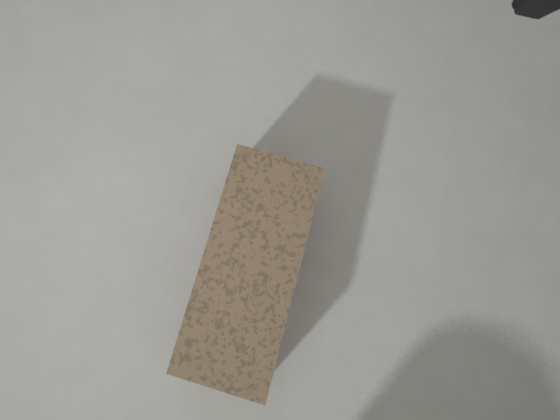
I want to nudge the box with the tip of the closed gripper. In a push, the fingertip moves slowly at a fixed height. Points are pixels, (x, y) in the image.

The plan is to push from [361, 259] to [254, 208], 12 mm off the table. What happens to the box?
It slides, and turns counterclockwise by about 30° (seen from above).
